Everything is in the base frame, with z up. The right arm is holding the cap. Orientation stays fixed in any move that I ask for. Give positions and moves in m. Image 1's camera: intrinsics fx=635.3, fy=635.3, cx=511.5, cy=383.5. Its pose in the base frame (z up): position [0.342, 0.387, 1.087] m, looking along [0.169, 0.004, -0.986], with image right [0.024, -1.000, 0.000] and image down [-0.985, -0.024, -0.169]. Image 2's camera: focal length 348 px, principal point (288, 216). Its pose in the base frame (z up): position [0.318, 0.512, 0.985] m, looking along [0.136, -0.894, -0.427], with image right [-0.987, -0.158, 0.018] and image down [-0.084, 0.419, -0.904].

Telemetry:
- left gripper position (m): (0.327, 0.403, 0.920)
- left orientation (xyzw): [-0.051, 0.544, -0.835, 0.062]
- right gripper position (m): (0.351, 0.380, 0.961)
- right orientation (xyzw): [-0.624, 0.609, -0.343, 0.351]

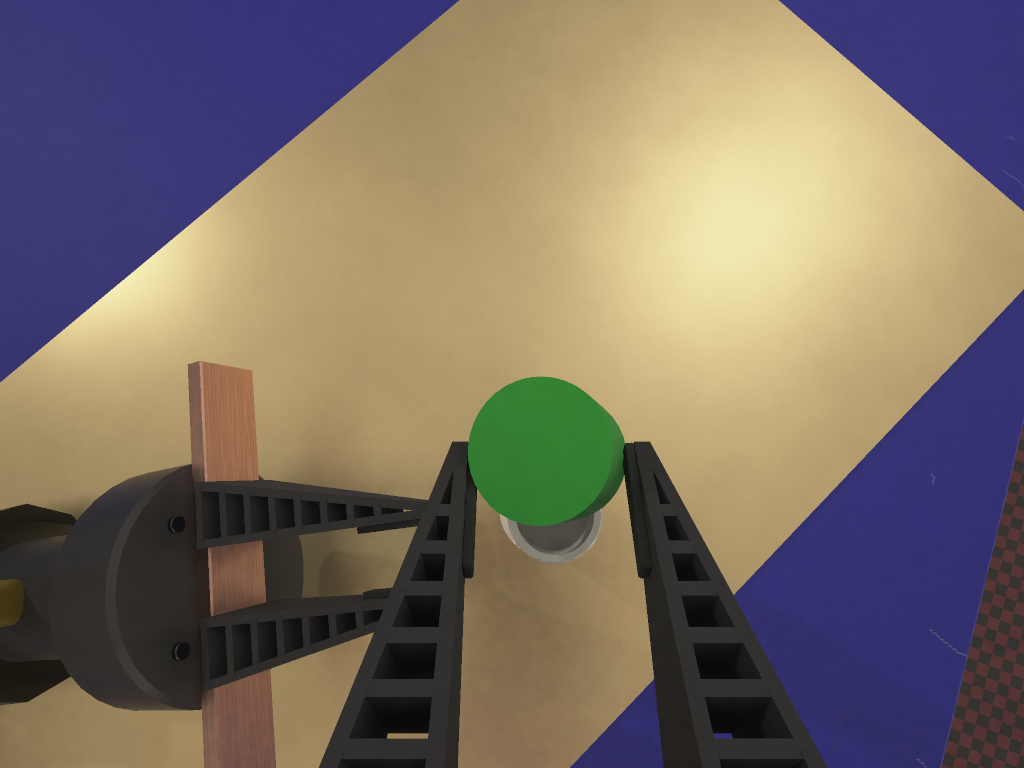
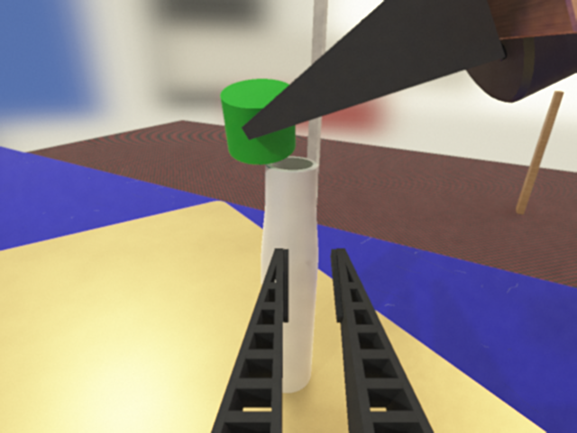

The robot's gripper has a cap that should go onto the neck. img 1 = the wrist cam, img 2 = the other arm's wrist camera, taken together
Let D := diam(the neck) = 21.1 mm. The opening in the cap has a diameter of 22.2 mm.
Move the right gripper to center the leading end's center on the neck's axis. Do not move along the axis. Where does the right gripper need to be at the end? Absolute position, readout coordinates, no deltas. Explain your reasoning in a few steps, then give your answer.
Now at (0.351, 0.380, 0.961)
Move by (-0.012, 0.001, 0.000)
x: 0.351 - 0.012 = 0.339
y: 0.380 + 0.001 = 0.381
z: 0.961 + 0.000 = 0.961
Answer: (0.339, 0.381, 0.961)
